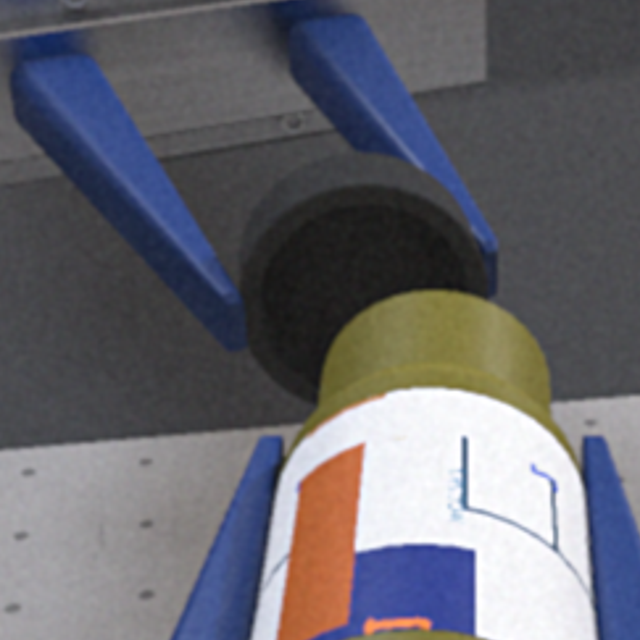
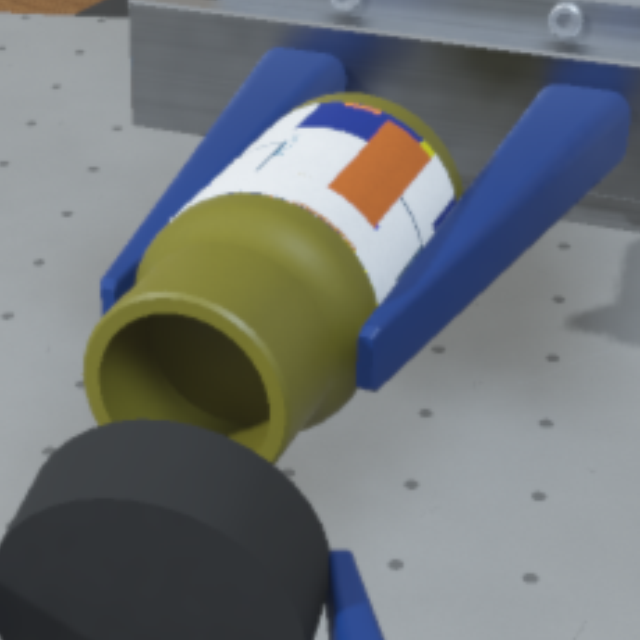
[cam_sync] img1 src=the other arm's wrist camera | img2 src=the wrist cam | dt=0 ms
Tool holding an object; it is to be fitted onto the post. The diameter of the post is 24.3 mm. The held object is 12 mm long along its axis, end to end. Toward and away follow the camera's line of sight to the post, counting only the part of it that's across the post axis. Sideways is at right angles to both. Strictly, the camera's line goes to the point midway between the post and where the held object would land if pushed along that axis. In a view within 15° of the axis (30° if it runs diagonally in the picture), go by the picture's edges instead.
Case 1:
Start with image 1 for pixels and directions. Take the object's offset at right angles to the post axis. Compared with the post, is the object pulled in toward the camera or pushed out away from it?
Pushed out
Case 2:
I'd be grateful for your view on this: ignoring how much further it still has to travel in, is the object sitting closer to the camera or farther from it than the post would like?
farther
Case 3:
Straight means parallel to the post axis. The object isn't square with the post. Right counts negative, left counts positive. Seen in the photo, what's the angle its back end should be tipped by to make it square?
-7°
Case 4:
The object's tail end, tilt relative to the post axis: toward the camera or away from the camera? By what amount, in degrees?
away, 8 deg
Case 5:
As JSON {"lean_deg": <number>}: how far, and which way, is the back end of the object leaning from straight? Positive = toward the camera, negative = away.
{"lean_deg": -8}
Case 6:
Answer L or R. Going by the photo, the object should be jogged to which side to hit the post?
R
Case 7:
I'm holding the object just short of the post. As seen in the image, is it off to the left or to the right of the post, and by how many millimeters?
To the left, 8.8 mm
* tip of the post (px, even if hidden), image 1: (436, 385)
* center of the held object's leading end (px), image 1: (364, 302)
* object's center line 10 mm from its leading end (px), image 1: (359, 271)
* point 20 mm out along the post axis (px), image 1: (440, 291)
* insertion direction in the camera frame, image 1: [0.00, 0.51, -0.86]
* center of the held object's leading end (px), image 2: (178, 544)
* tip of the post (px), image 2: (183, 397)
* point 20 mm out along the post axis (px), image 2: (100, 490)
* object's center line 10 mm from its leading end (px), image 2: (149, 614)
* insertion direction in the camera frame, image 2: [0.37, -0.46, 0.81]
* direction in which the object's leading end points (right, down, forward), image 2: [0.24, -0.59, 0.77]
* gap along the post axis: 21.9 mm
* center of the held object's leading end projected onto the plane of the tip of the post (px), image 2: (262, 436)
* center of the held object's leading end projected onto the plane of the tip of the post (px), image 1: (352, 406)
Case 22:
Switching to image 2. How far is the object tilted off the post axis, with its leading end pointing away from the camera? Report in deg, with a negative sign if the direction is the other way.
-2
